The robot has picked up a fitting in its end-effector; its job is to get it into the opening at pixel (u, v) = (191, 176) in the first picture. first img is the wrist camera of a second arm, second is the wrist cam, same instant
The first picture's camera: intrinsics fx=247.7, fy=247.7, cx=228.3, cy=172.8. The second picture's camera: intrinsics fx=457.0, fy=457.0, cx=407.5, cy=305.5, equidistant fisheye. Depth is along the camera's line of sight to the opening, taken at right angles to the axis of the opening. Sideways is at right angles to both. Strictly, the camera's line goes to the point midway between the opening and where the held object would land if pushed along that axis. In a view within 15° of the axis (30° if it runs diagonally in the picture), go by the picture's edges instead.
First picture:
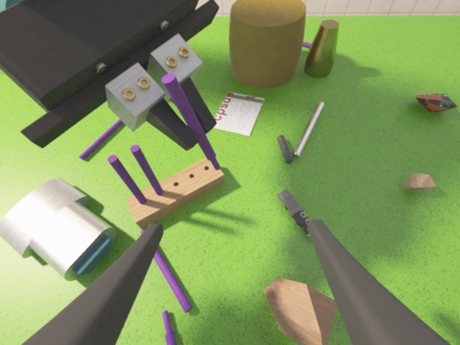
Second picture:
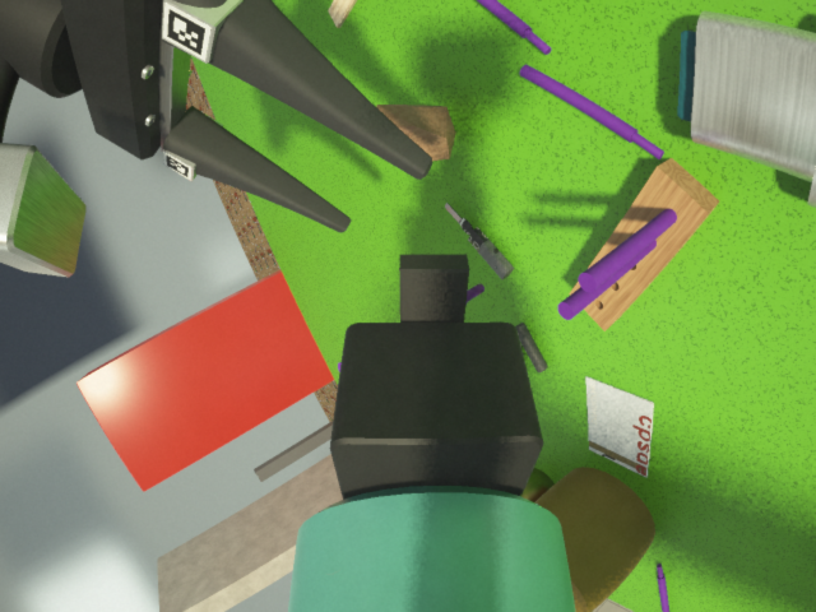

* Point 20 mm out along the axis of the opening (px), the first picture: [187, 161]
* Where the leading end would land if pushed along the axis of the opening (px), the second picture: [549, 245]
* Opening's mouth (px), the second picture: [614, 286]
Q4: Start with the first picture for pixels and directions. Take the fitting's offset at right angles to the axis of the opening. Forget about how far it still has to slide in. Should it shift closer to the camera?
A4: No
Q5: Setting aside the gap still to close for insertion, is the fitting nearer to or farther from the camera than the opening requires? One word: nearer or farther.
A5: nearer
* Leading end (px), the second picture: [481, 287]
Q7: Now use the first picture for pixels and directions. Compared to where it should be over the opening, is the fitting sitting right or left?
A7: right
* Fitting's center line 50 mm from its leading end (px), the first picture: [185, 110]
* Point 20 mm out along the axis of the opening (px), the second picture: [588, 308]
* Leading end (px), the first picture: [217, 167]
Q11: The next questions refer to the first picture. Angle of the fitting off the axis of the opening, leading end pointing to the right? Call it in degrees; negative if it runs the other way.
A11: 12
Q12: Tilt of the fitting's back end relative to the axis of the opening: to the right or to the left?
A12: Left
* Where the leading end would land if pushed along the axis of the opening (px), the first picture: [222, 200]
